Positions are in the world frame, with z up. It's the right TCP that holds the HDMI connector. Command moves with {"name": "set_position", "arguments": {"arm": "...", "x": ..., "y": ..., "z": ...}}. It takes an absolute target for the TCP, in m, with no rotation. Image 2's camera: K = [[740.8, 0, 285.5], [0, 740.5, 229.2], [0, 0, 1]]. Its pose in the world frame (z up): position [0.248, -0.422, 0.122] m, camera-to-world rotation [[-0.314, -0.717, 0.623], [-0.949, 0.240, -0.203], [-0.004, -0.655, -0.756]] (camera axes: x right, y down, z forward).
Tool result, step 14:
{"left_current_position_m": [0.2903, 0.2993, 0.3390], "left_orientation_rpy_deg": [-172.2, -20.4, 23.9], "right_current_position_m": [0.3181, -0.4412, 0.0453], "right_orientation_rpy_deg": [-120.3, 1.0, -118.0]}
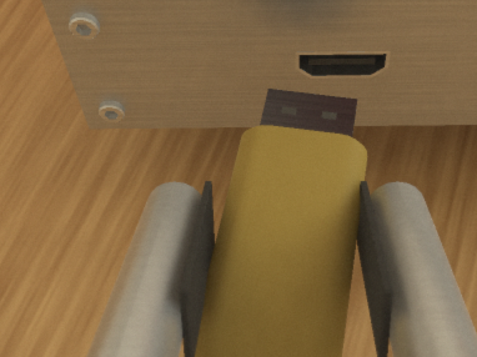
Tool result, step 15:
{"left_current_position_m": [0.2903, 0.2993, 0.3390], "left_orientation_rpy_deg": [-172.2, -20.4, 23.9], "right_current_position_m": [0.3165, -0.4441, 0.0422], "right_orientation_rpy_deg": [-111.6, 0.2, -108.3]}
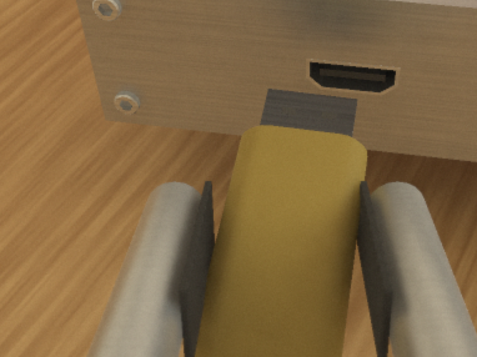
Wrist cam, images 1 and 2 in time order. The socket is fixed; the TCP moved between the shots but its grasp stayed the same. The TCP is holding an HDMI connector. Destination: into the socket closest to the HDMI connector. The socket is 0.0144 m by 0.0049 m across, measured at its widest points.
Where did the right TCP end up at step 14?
[0.3181, -0.4412, 0.0453]
